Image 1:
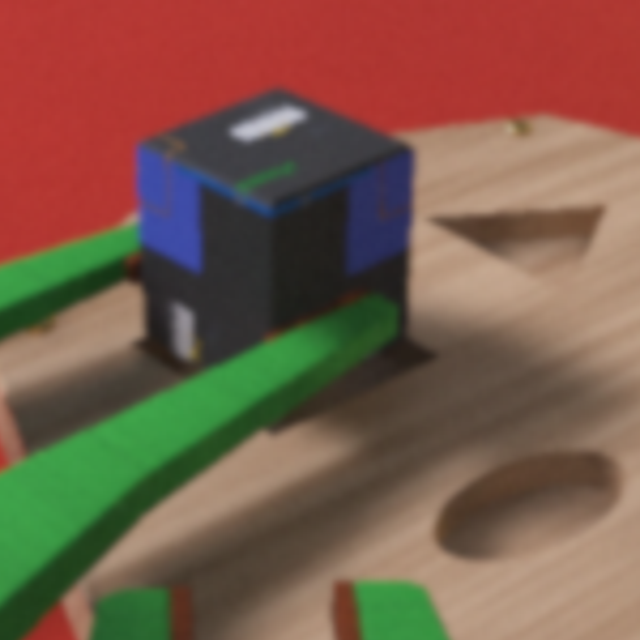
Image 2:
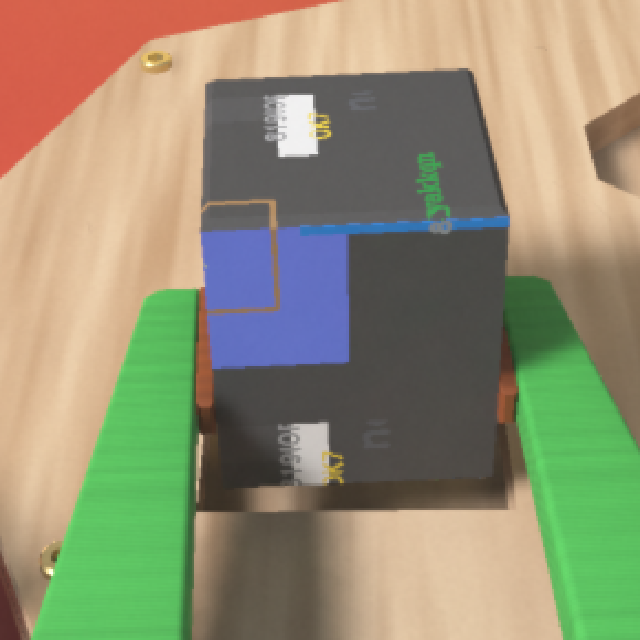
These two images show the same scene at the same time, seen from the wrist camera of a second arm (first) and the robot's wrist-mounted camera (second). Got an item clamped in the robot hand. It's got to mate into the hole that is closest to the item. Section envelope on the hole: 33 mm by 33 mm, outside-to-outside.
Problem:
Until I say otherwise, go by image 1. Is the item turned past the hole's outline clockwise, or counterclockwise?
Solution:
counterclockwise
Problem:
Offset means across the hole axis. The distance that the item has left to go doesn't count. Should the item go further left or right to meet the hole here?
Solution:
right
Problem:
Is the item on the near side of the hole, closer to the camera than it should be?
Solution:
Yes
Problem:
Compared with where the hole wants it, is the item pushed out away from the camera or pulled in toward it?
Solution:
Pulled in
